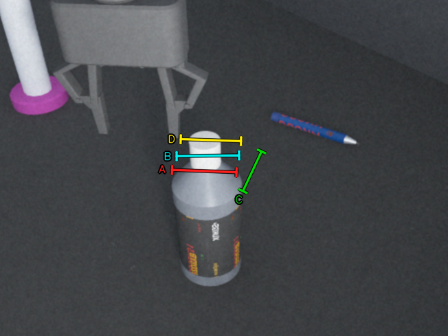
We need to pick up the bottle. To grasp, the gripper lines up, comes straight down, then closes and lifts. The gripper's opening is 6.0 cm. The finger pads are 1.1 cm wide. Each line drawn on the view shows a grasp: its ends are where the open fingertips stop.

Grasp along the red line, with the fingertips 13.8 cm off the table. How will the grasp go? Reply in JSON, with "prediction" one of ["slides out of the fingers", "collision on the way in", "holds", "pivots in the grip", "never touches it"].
{"prediction": "holds"}
